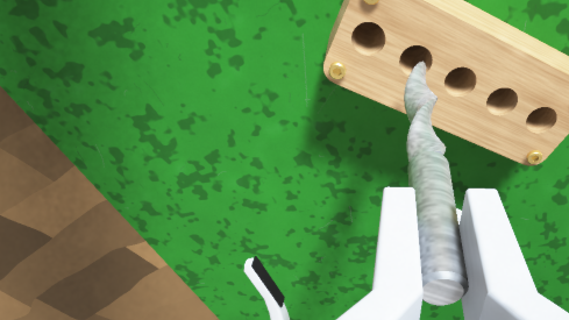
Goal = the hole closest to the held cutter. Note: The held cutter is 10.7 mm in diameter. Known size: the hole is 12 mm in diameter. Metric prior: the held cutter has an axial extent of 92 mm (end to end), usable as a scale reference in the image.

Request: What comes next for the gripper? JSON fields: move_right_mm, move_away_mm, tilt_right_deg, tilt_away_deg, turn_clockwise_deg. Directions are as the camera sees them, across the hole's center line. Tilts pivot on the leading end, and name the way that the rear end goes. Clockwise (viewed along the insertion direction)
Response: {"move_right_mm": -0.2, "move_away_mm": 0.0, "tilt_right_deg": 0, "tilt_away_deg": 0, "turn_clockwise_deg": 0}
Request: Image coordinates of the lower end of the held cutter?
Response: (418, 75)
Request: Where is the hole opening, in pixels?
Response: (415, 61)
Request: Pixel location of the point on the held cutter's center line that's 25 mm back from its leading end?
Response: (422, 114)
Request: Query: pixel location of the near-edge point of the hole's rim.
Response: (413, 45)
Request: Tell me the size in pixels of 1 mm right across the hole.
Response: 2.8
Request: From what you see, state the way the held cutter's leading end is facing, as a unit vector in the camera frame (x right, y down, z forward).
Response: [0.02, -0.69, 0.73]
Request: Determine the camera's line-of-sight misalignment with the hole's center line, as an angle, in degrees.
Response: 25°
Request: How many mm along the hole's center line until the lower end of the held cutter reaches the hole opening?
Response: 11 mm
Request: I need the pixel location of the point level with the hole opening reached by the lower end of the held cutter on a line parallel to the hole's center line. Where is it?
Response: (416, 61)
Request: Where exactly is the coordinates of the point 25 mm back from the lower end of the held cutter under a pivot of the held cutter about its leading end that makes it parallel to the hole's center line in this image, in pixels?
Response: (422, 114)
